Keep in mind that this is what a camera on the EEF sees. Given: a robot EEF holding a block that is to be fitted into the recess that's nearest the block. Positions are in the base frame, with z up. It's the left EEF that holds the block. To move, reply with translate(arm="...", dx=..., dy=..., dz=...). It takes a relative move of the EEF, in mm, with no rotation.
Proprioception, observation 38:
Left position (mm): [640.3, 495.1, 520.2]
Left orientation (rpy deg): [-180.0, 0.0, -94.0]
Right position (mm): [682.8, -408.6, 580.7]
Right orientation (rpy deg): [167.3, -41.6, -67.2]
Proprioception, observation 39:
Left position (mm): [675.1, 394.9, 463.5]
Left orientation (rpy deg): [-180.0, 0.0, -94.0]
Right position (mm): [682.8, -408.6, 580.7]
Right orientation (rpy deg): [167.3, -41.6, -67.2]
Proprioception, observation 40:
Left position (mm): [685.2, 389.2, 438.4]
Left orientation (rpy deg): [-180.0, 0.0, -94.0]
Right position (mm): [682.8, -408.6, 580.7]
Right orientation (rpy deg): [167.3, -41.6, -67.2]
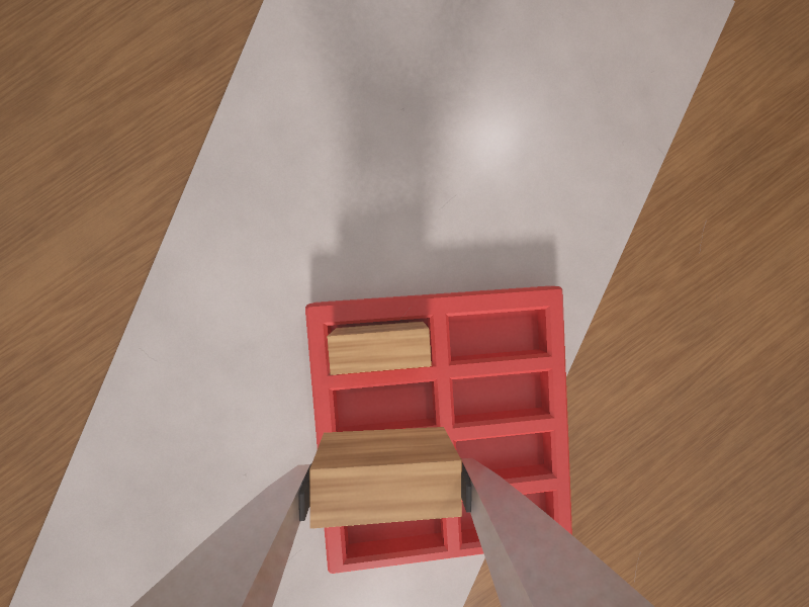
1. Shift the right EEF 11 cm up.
translate(arm="right", dx=0.0, dy=0.0, dz=110.0)
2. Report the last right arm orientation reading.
[167.3, -41.6, -67.2]
